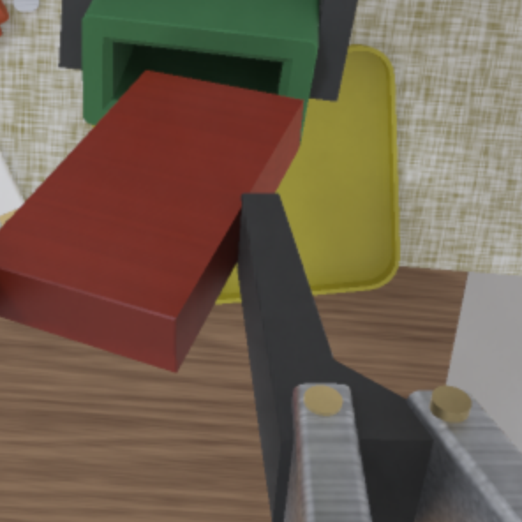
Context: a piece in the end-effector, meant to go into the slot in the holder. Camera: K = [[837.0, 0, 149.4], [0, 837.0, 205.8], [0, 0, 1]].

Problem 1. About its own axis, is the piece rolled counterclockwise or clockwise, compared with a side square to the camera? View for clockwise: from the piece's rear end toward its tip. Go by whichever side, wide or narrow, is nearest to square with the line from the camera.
Counterclockwise

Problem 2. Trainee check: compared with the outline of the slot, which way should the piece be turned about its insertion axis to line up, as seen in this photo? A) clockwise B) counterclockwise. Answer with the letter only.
A

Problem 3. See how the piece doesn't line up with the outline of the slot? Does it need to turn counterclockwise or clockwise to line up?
clockwise

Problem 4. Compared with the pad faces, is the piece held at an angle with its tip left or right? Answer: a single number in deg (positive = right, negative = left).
+23.6

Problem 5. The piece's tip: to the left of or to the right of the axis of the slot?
Right

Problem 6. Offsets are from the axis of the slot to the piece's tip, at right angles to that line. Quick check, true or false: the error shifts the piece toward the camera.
True

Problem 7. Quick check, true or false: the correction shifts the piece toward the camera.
False

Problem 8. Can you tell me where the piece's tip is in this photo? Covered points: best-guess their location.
(222, 108)

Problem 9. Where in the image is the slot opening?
(193, 85)

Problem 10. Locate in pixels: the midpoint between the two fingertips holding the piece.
(117, 232)

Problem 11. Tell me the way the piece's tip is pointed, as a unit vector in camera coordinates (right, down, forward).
[0.41, -0.56, 0.72]

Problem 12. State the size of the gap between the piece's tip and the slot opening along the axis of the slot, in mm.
11.6

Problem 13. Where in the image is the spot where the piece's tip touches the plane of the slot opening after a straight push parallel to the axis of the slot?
(227, 82)

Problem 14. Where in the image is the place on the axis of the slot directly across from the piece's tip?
(186, 111)
